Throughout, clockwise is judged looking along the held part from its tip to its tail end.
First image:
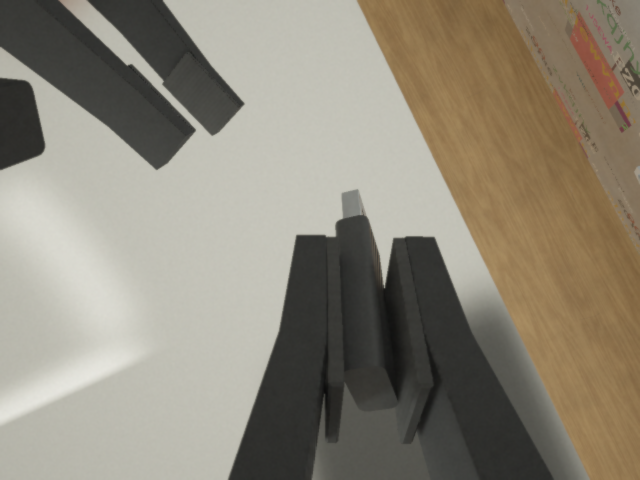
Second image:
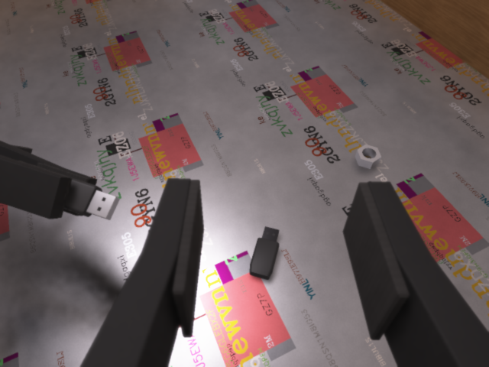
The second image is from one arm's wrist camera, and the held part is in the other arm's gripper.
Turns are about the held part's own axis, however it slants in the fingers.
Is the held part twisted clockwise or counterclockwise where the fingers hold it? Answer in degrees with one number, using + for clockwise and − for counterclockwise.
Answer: 18.1
